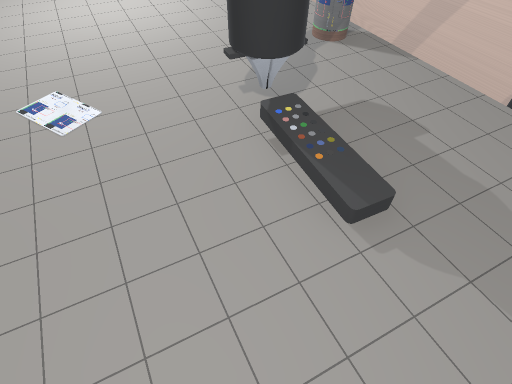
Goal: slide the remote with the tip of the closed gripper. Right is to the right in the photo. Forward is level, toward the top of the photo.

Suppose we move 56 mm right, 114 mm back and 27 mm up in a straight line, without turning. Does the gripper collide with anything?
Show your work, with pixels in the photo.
Path of the gripper's tip: (265, 87) to (329, 125)
Height above the table: 14 mm to 41 mm
Nothing is in the way.
Answer: No
